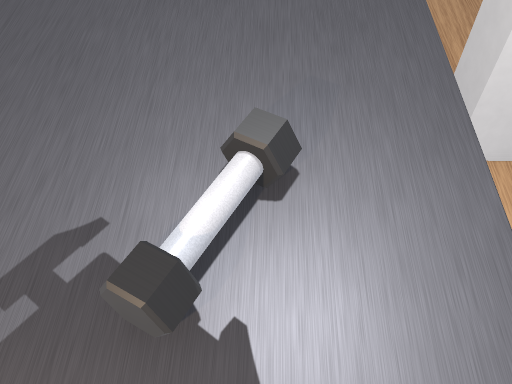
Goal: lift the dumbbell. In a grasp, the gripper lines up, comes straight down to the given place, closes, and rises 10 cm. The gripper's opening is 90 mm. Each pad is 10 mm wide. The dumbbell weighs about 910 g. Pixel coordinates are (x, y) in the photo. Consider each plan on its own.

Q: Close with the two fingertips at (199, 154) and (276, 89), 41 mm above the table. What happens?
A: A finger catches its edge, and pushes it aside.

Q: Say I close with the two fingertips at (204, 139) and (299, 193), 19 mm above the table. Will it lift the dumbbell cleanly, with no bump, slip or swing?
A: No.

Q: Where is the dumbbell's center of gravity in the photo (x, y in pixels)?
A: (212, 210)
